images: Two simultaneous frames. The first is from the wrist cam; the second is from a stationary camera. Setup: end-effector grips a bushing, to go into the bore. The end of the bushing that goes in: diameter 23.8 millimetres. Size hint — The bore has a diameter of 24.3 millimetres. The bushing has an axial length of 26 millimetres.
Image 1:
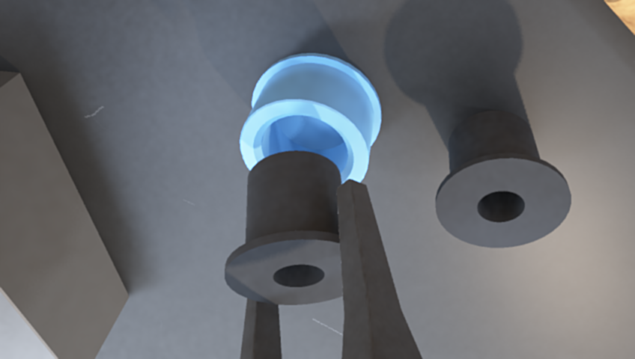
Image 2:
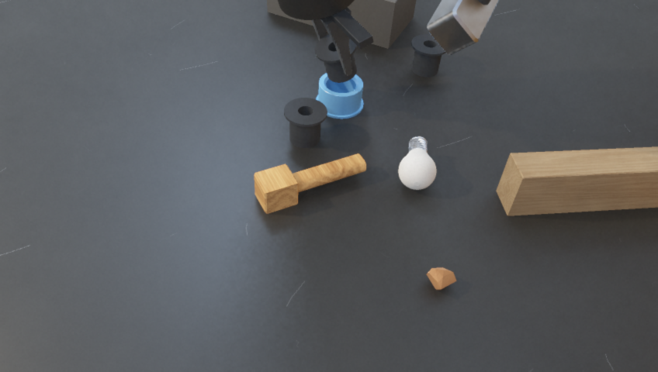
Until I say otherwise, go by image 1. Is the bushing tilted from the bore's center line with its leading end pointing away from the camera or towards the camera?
Towards
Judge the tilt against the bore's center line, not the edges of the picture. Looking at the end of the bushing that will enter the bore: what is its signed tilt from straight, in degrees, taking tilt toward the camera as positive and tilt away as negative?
7°
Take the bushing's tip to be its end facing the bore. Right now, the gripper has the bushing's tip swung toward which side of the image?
Left
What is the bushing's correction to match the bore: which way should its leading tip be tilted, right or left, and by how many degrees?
Right, 16 degrees
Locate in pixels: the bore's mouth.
[302, 156]
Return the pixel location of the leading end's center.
[294, 181]
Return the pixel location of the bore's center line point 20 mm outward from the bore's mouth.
[286, 208]
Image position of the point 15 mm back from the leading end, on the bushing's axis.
[296, 231]
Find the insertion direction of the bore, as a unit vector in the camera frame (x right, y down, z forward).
[0.18, -0.66, 0.73]
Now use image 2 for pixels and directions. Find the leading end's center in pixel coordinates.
[342, 72]
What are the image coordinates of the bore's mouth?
[341, 82]
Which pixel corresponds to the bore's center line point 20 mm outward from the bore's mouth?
[343, 61]
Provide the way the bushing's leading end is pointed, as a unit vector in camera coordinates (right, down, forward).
[0.21, 0.58, 0.79]
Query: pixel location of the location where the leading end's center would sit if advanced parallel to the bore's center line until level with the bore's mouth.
[341, 82]
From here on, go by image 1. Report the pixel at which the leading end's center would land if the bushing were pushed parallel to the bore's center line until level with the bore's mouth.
[302, 156]
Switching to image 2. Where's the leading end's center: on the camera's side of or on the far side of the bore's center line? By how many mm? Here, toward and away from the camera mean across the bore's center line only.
0 mm
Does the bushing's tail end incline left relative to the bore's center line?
Yes
